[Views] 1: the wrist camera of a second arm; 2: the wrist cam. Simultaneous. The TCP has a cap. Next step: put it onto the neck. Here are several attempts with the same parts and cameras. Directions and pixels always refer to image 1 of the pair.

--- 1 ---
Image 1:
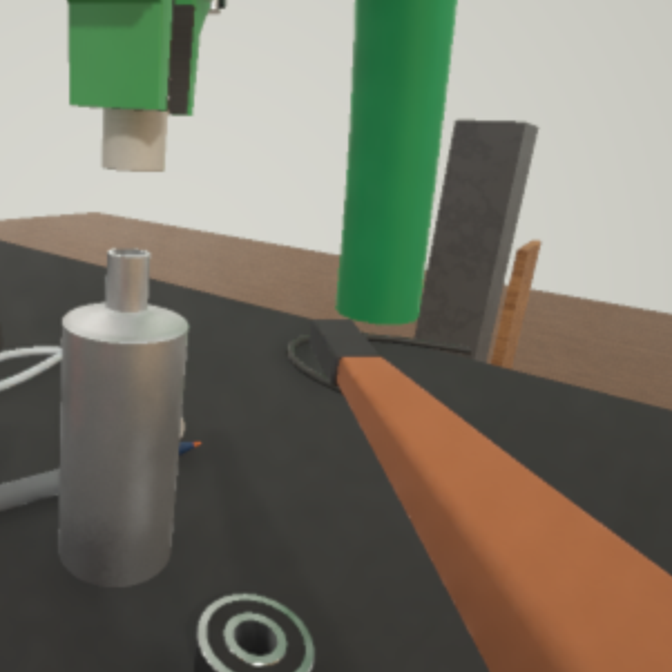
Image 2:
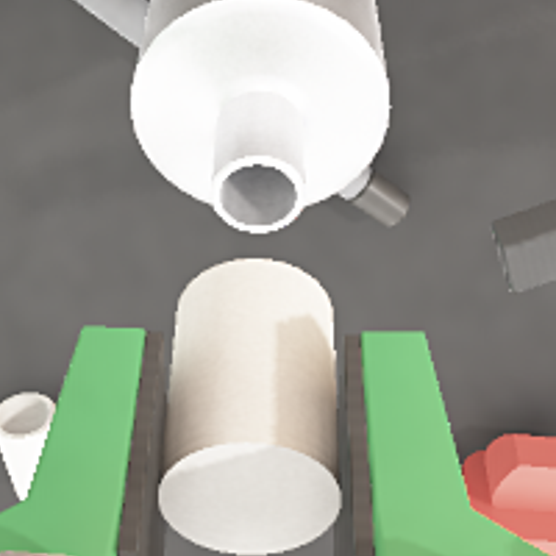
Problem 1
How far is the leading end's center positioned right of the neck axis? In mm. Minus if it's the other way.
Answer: 0
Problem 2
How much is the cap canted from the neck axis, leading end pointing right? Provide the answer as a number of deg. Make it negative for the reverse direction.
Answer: 0
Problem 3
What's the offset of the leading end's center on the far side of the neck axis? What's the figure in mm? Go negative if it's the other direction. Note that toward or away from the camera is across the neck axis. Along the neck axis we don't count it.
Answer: 0
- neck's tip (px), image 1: x=129, y=252

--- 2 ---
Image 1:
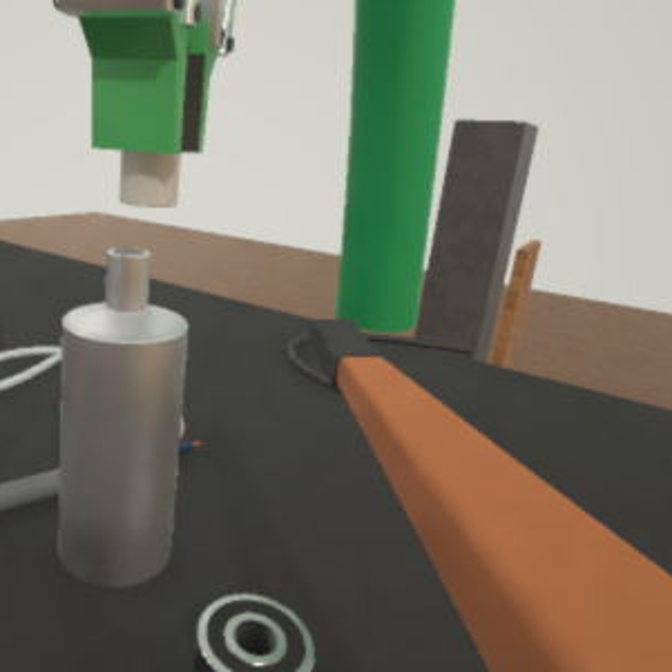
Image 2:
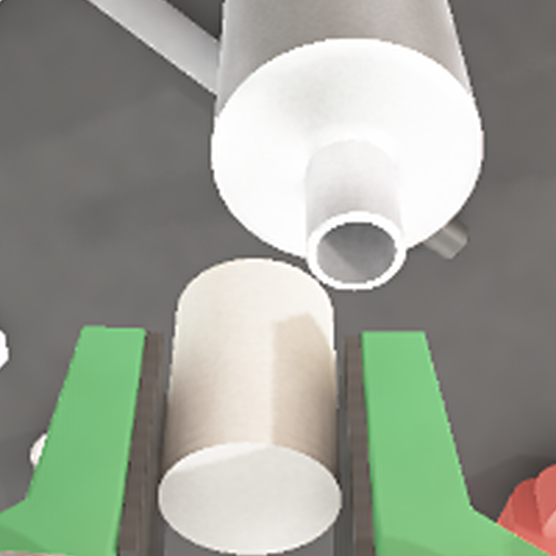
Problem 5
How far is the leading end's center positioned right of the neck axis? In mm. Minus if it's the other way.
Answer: 5
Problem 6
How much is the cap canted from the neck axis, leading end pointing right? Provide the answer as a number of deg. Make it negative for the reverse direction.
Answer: 0
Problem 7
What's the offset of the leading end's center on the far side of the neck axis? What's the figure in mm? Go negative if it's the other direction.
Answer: 11
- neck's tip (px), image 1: x=129, y=252

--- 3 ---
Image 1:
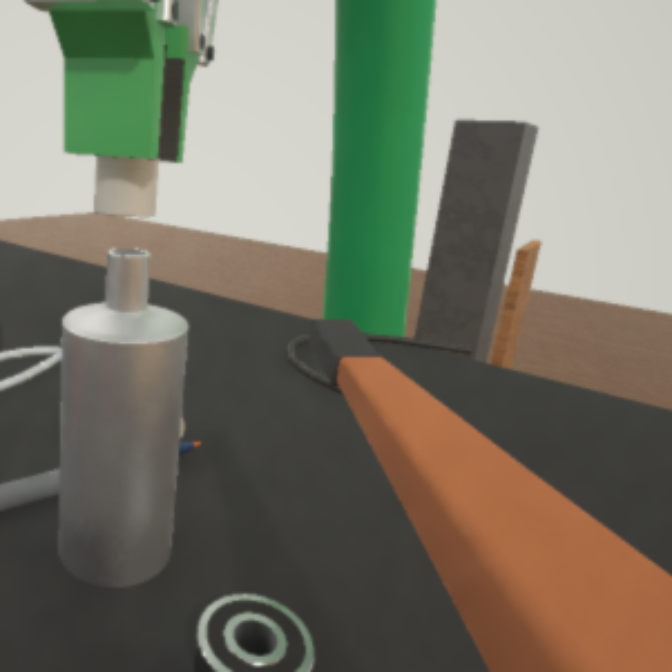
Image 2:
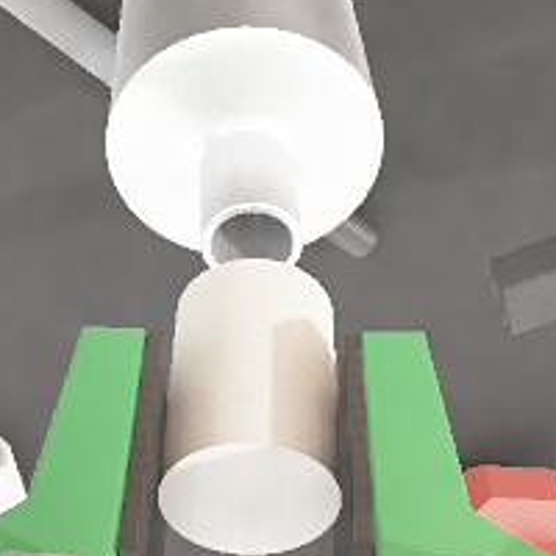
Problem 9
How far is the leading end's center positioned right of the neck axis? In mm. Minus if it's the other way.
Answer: -2
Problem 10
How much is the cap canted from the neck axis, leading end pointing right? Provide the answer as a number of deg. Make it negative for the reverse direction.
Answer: -1
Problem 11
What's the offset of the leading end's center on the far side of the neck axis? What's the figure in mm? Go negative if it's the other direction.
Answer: 1
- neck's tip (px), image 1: x=129, y=252

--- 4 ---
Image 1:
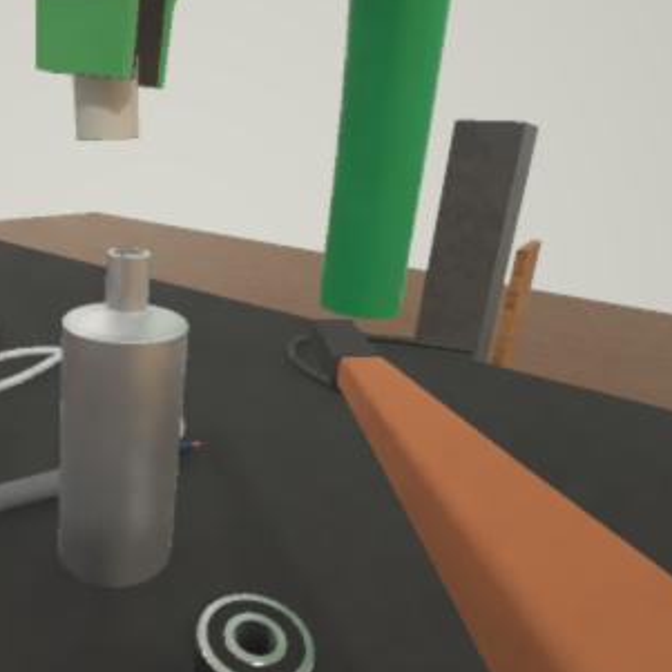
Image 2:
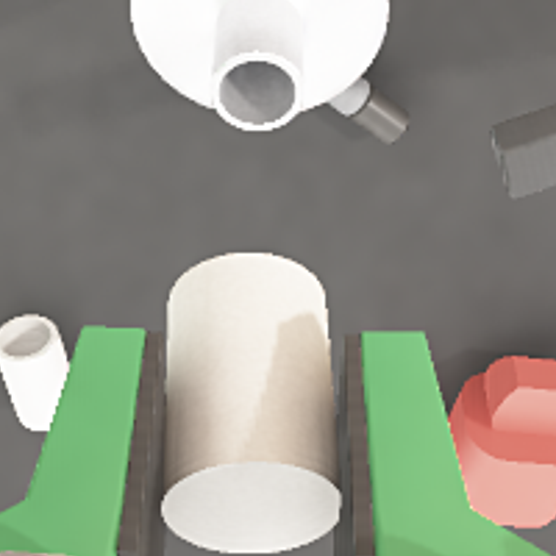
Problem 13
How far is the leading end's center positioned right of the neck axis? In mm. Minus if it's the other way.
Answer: -7
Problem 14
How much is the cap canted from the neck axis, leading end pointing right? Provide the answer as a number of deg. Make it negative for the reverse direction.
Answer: 5
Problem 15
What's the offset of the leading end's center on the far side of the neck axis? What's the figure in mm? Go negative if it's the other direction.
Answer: 3
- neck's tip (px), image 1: x=129, y=252

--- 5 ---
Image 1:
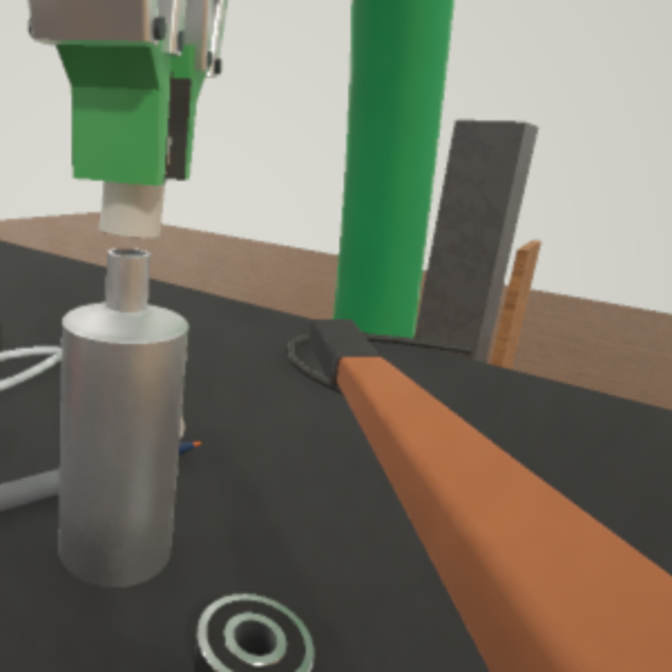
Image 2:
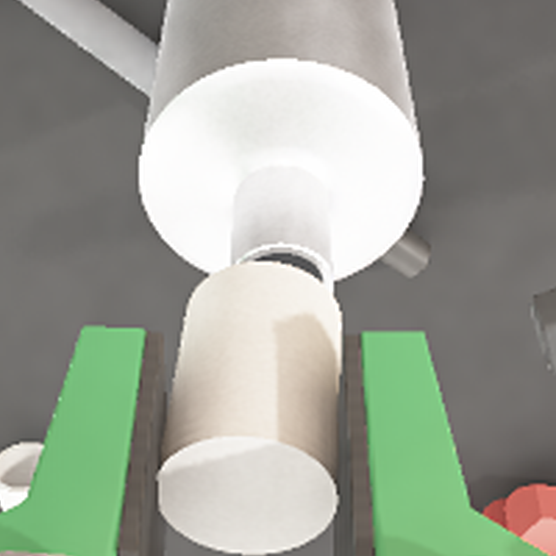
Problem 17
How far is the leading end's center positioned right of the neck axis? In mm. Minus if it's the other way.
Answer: 0
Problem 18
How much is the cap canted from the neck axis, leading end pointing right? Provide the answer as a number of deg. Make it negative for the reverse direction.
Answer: -3
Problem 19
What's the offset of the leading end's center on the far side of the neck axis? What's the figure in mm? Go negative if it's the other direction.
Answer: 2
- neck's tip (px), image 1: x=129, y=252

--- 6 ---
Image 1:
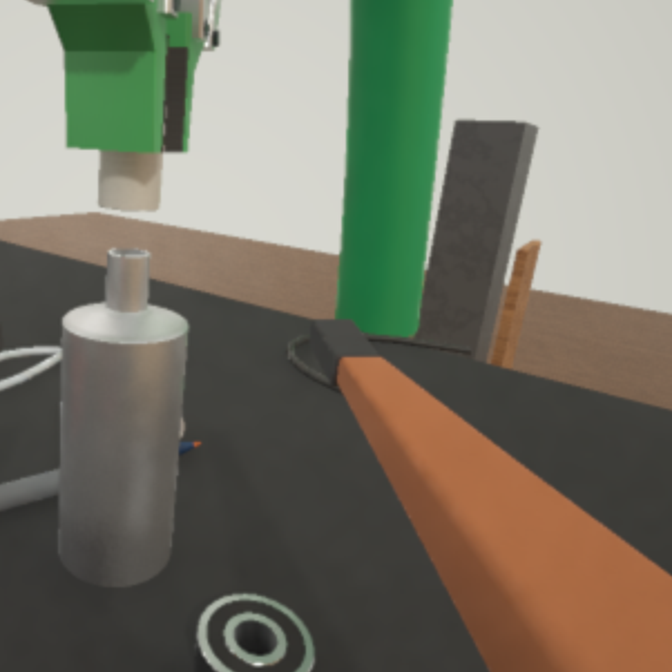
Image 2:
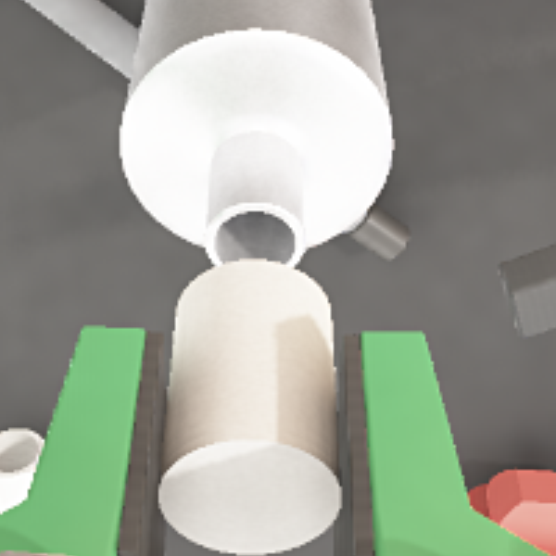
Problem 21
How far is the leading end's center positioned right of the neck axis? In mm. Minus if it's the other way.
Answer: -1
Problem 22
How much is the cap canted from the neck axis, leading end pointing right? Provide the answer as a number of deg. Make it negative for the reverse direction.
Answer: 0
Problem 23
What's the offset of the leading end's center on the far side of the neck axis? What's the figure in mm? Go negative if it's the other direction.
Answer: 0
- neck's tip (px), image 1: x=129, y=252
